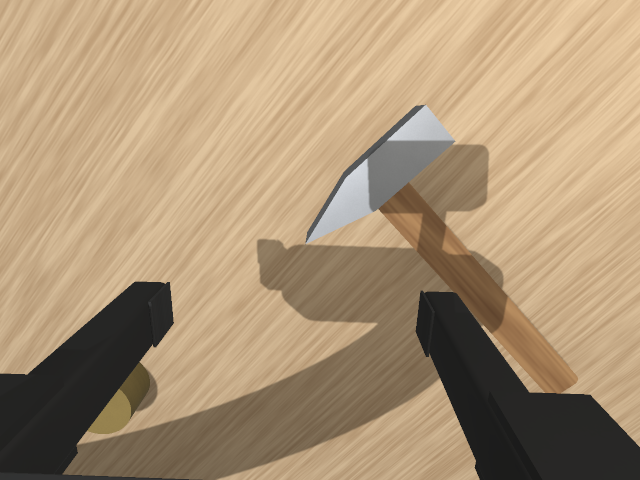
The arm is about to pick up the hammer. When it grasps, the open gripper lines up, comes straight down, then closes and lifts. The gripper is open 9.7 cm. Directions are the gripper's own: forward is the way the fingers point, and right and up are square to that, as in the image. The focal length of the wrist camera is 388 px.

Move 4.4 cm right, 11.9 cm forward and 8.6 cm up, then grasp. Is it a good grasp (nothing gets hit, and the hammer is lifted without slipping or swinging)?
No.

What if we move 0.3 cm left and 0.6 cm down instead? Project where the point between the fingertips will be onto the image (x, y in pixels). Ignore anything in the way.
(287, 320)

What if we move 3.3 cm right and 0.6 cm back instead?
(379, 317)

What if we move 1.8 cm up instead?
(295, 263)

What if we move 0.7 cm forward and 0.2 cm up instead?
(296, 296)
